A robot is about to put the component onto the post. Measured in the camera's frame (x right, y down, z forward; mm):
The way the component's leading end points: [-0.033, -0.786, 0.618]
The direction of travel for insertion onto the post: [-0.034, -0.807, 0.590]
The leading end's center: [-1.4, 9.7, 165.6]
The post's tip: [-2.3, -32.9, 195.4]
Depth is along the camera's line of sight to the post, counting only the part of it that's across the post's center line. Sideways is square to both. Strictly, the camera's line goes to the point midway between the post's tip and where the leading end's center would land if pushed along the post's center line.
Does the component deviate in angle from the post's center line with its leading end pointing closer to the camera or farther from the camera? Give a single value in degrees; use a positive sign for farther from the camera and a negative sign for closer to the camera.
2
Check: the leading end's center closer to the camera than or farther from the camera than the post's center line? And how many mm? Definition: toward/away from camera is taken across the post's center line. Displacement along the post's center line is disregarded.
Farther, 1.1 mm
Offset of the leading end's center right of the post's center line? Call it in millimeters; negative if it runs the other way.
-0.9
